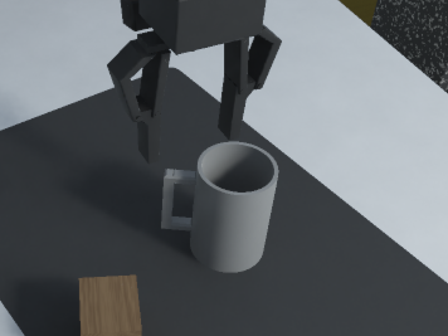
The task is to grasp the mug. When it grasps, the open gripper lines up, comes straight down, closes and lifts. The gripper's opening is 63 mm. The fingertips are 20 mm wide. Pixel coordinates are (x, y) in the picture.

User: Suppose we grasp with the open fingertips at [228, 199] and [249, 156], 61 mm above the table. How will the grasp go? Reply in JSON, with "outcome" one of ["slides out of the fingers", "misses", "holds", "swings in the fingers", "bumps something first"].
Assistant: {"outcome": "holds"}
